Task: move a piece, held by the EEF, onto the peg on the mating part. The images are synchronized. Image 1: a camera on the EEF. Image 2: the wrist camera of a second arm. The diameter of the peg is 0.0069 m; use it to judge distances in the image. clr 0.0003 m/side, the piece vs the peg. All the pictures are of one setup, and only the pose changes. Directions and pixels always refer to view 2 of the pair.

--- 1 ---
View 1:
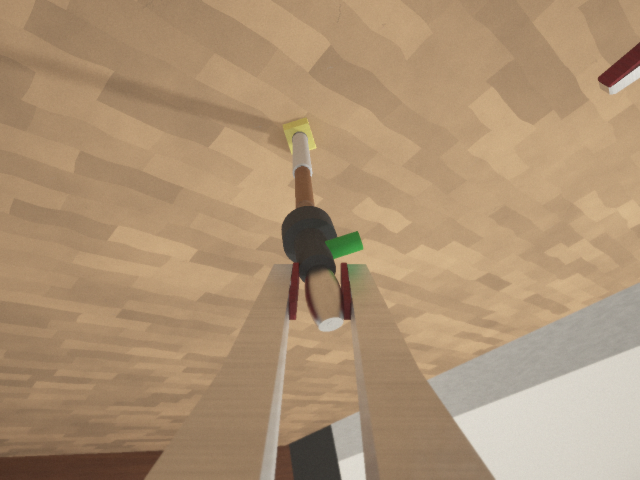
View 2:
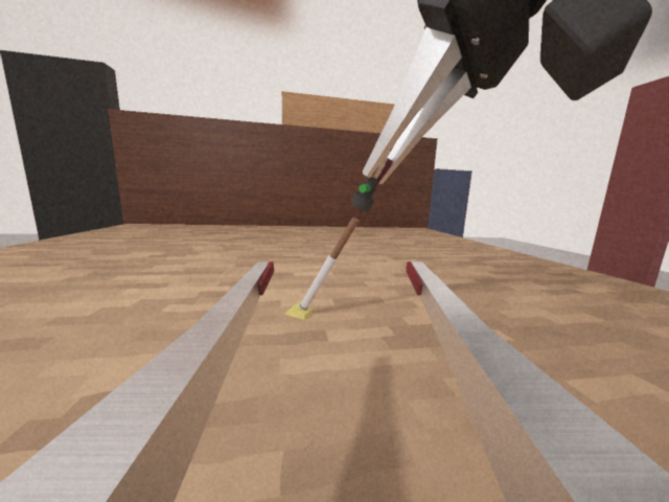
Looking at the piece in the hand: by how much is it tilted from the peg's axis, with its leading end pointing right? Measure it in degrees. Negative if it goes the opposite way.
5
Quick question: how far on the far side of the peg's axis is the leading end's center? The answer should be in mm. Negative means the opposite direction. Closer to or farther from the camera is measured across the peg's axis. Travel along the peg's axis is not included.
1.2
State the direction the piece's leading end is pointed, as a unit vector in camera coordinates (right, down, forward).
[-0.40, 0.82, 0.41]

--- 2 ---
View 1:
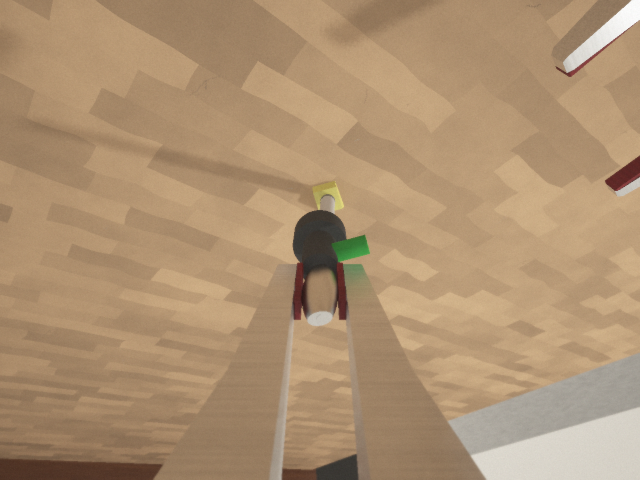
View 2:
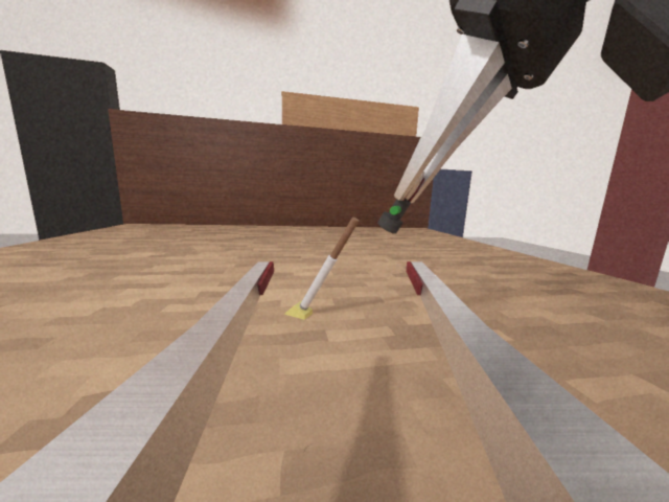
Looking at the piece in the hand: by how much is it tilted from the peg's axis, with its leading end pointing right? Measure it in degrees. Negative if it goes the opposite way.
1
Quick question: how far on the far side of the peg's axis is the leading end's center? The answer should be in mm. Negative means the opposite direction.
-14.7
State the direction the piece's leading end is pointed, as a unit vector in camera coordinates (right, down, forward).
[-0.45, 0.80, 0.41]

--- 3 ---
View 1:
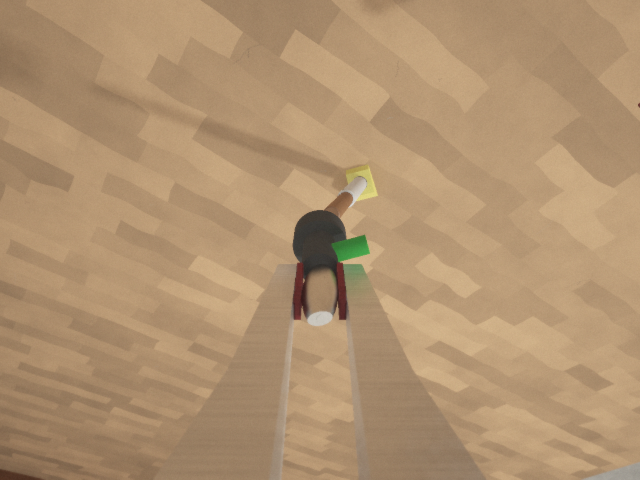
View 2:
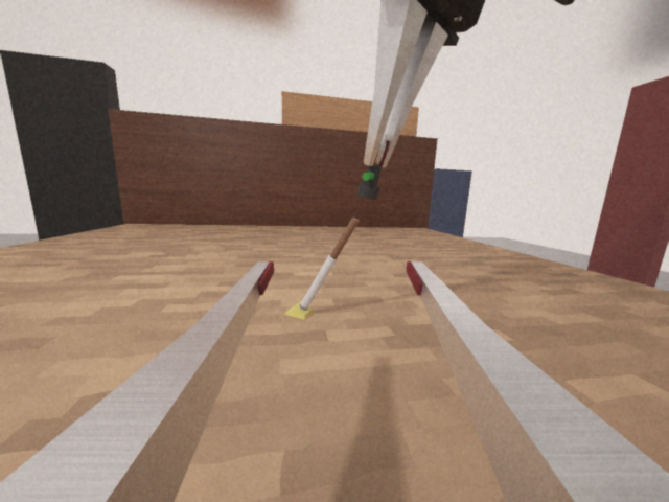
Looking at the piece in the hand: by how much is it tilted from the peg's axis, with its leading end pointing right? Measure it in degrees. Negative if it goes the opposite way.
15
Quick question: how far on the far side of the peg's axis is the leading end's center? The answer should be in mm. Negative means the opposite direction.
1.4
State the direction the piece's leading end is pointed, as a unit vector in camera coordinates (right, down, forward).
[-0.23, 0.88, 0.42]

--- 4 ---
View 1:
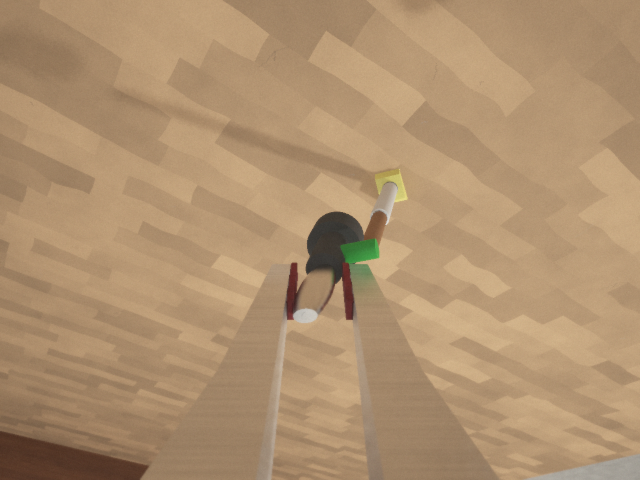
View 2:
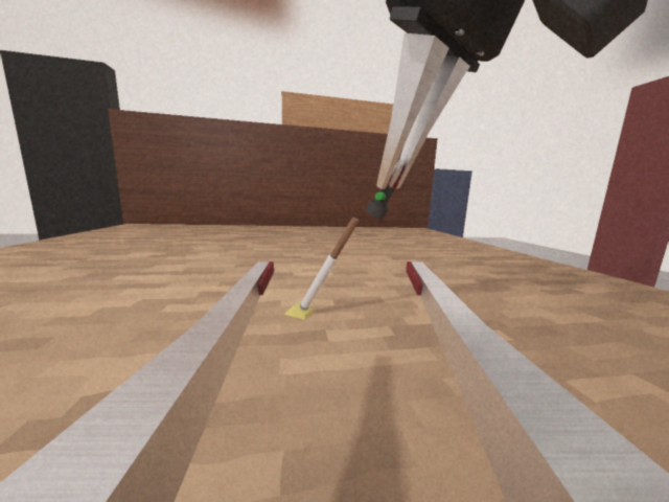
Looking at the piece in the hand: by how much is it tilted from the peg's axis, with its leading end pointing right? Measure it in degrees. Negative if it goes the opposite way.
5
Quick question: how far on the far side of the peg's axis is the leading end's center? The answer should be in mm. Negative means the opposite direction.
3.6
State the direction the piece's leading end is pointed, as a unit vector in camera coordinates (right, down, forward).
[-0.41, 0.84, 0.36]

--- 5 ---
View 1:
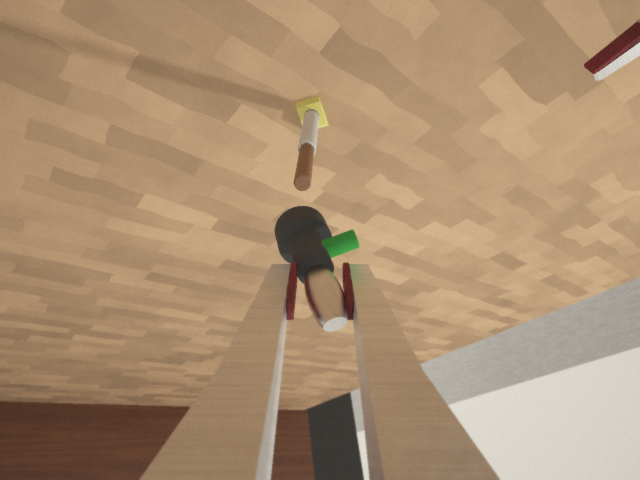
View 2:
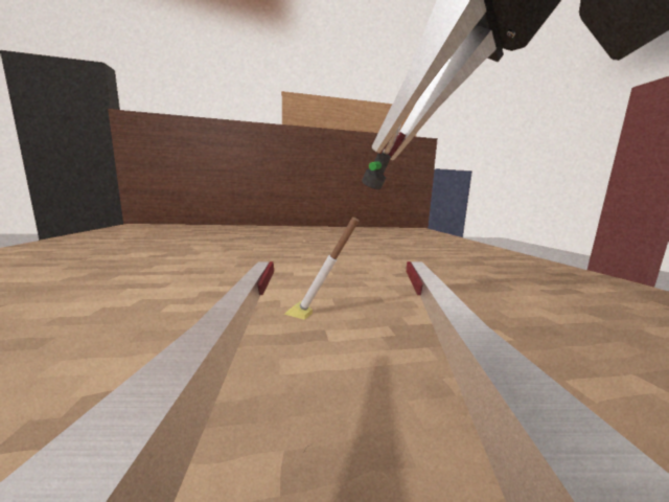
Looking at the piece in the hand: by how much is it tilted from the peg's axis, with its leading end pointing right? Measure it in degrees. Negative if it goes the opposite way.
7
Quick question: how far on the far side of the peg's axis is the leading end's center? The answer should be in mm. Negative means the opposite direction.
1.2
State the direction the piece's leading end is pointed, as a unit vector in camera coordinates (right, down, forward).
[-0.33, 0.77, 0.54]

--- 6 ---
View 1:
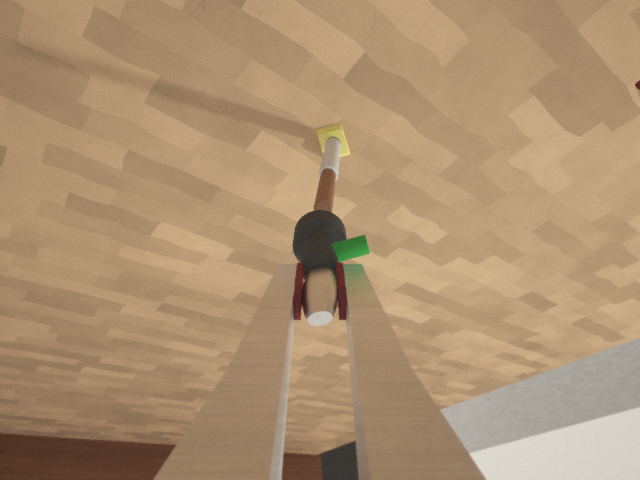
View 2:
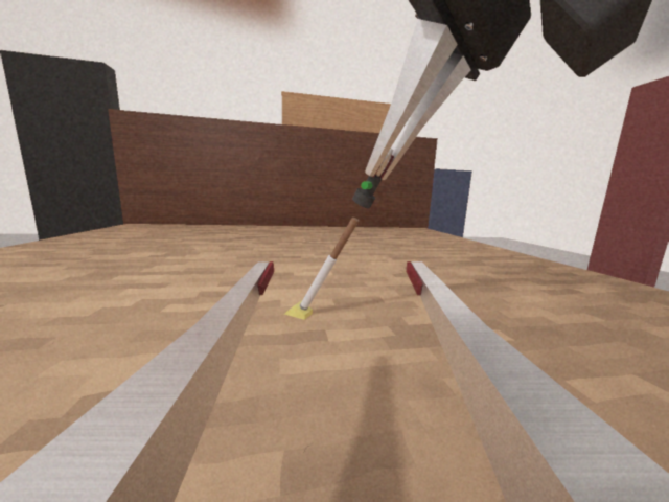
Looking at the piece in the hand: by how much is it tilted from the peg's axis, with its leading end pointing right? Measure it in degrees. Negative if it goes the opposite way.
2
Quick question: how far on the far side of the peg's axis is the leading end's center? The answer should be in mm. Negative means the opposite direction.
2.3
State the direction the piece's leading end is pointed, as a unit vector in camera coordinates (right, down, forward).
[-0.44, 0.79, 0.43]
